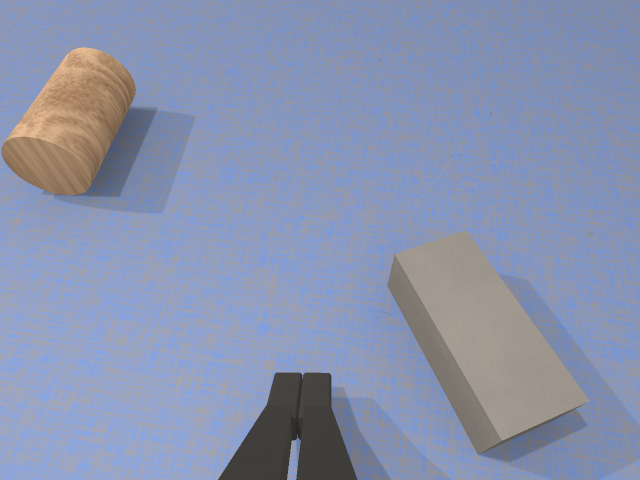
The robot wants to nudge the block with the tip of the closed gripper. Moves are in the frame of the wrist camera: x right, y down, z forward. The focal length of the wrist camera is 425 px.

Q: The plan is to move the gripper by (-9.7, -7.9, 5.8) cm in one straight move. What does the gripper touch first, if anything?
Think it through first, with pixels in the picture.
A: Path of the gripper's tip: (302, 383) to (119, 193)
Height above the table: 1.1 cm to 1.1 cm
Nothing is in the way.
Answer: Nothing

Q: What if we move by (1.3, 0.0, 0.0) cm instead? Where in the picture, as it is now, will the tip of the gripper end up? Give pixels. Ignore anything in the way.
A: (337, 383)
